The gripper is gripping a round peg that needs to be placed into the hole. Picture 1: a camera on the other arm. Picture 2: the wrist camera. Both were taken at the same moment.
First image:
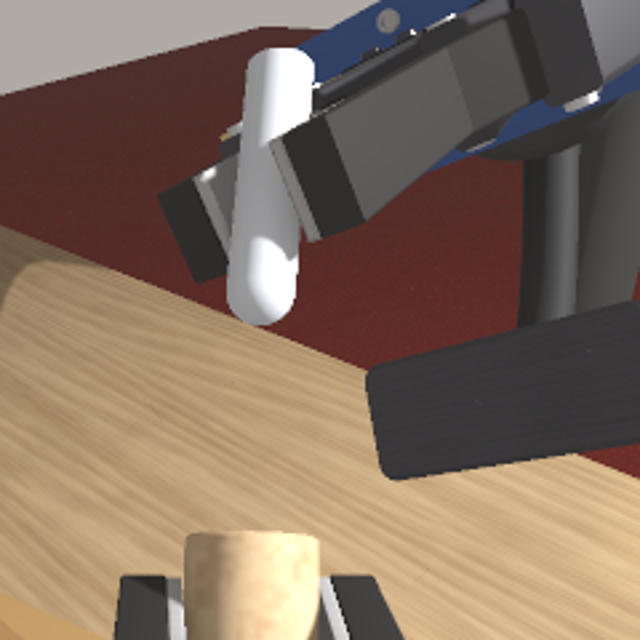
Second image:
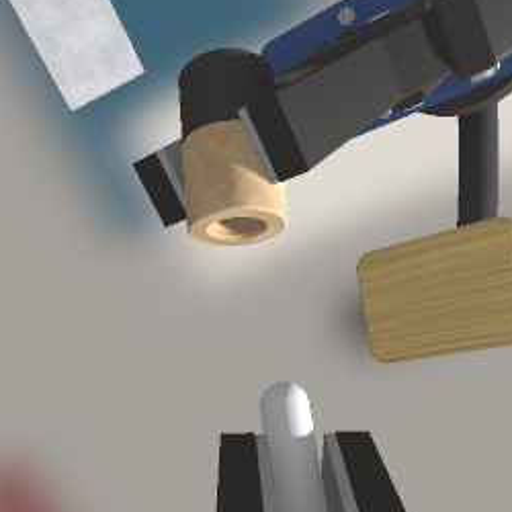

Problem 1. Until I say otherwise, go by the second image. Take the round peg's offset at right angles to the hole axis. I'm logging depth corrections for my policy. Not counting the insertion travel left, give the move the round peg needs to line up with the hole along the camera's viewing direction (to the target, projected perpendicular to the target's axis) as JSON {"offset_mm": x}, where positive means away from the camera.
{"offset_mm": -7.7}
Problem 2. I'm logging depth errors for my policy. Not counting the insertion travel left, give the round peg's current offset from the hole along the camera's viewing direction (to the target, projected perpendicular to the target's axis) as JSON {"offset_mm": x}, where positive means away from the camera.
{"offset_mm": 7.7}
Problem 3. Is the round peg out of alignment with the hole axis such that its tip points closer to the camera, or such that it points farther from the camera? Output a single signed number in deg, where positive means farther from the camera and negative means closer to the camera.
1
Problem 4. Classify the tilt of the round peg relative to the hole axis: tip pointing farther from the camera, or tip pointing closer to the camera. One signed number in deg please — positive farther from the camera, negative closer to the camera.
1
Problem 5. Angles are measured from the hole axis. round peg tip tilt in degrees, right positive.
-4
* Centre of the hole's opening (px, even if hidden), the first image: (251, 537)
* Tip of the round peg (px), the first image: (257, 323)
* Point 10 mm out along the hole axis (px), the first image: (252, 461)
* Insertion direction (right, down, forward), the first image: [-0.03, 0.98, -0.17]
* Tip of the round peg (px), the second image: (280, 382)
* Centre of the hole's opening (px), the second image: (237, 229)
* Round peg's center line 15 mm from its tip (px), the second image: (294, 469)
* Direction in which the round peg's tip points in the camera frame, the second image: [-0.14, -0.96, 0.24]
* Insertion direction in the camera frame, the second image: [-0.07, -0.97, 0.22]
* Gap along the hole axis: 25.9 mm
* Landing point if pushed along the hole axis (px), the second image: (267, 242)
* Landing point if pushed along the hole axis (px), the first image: (255, 530)
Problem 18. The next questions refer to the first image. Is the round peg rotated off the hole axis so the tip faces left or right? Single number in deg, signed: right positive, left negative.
-4
